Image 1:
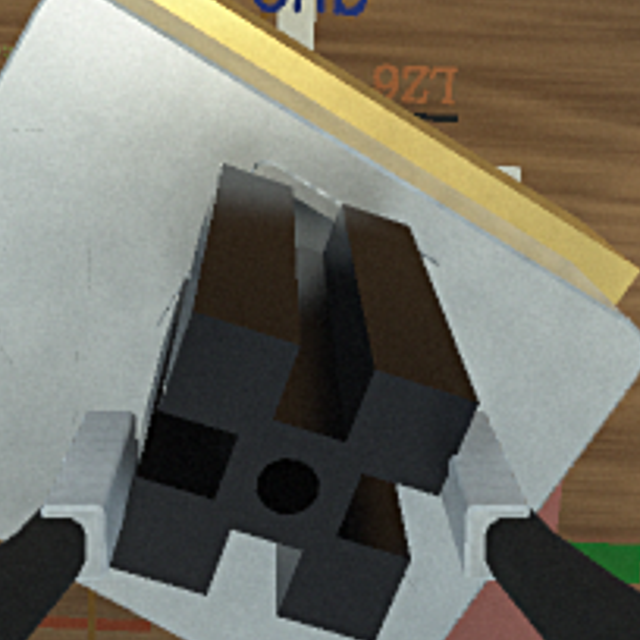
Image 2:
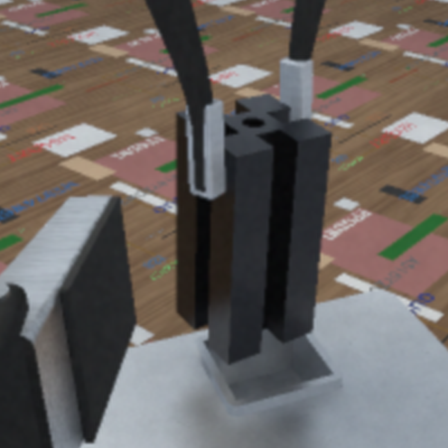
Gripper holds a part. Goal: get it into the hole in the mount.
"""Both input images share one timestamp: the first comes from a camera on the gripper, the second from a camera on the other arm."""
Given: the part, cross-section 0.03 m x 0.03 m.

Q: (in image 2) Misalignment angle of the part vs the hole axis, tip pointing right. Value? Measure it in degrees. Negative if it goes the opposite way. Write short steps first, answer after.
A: Tip at (243, 321)
50 mm back along its center line: (251, 175)
If it were straight, that would be at (241, 172)
The difference has a component of 9.8 px right
At about 3.63 px/mm, that's 9.8 / 3.63 = 2.7 mm
Its back end leans asin(2.7 / 50) = 3° that way, so its tip points left
So: -3
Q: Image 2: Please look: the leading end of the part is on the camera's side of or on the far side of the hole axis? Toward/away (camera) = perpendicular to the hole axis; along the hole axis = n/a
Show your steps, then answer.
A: Image 2: tip at (243, 321), hole at (266, 357)
Image 1: tip at (284, 284), hole at (297, 307)
Let g be the gap along the axis, d the offset away from image 2's camera, and s the offset to the right in image 2
s ≈ -6.9 mm
In image 2 it looks 10.7 mm out along the axis: 0.8 g + 0.61 d + 0.01 s = 10.7
In image 1 it looks -1.9 mm across the axis (right is positive): 0.81 d + 0.58 s = -1.9
Solving: g = 11.5 mm, d = 2.6 mm
So: far side
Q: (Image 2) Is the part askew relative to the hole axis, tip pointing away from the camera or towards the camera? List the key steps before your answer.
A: If it were straight, the part would be seen about 55° from end-on
It's seen about 53° from end-on
Its back end leans 55 - 53 = 2° towards the camera, so its tip points away from the camera
So: away
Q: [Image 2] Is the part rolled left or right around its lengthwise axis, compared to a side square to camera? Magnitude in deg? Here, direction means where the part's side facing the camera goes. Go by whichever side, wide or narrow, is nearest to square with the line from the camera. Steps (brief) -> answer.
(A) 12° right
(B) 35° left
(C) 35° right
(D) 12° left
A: Across its tip, its midline runs from (201, 337) to (284, 306)
Square to the camera, that would run from (194, 319) to (293, 323)
So it's rolled about 35° right
So: C
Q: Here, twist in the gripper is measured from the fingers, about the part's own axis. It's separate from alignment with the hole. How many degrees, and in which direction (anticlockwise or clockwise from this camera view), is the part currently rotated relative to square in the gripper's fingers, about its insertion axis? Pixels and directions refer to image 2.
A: 19°, clockwise
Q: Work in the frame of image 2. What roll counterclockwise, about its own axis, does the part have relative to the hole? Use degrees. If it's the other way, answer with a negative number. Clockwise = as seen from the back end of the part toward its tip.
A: 13
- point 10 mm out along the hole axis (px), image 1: (298, 325)
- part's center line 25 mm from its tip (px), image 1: (285, 342)
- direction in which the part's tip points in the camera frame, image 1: [-0.01, -0.34, 0.94]
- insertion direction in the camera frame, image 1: [0.00, -0.28, 0.96]
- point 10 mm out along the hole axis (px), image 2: (266, 330)
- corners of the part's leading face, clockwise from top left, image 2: (175, 311), (257, 283), (312, 332), (228, 365)
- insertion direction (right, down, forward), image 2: [-0.02, 0.88, 0.48]
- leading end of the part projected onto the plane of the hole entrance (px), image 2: (244, 352)
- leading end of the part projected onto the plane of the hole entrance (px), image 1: (284, 266)
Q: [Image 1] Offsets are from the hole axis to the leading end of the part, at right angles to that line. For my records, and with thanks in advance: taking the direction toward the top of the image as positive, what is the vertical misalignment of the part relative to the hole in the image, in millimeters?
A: +7.1 mm
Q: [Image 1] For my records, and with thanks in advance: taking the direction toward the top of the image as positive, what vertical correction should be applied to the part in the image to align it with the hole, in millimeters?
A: -7.1 mm
